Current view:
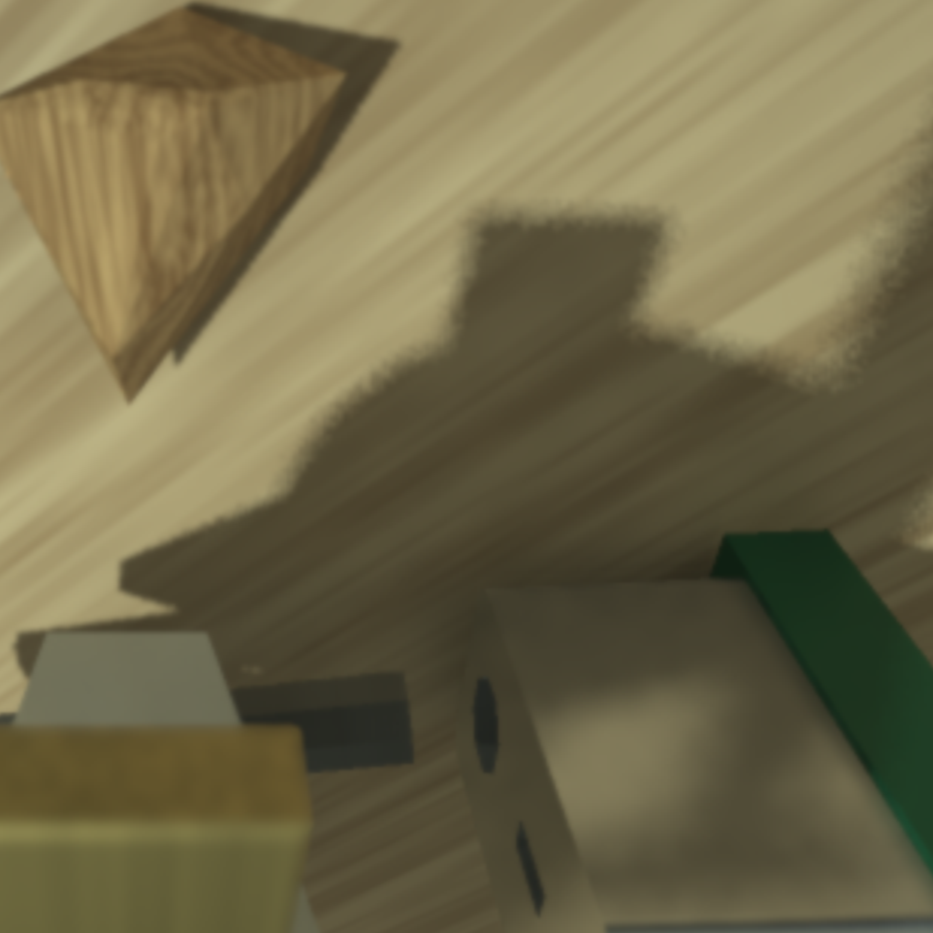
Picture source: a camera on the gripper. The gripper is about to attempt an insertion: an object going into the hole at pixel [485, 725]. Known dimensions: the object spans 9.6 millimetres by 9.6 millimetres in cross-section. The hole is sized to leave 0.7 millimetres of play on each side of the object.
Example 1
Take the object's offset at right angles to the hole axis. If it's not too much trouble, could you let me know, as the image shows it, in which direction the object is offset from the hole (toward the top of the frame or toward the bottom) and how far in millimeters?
Toward the top of the frame, 1 mm

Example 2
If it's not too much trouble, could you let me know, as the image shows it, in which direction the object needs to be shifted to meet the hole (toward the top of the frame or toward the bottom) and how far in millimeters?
Toward the bottom of the frame, 1 mm

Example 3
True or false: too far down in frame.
False

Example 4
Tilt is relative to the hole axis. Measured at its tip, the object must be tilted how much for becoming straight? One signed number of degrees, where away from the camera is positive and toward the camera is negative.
+6°

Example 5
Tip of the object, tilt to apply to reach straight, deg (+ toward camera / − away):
-6°

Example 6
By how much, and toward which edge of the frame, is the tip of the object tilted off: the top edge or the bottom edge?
4° toward the top edge

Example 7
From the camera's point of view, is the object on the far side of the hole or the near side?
The near side

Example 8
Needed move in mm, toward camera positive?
-11 mm
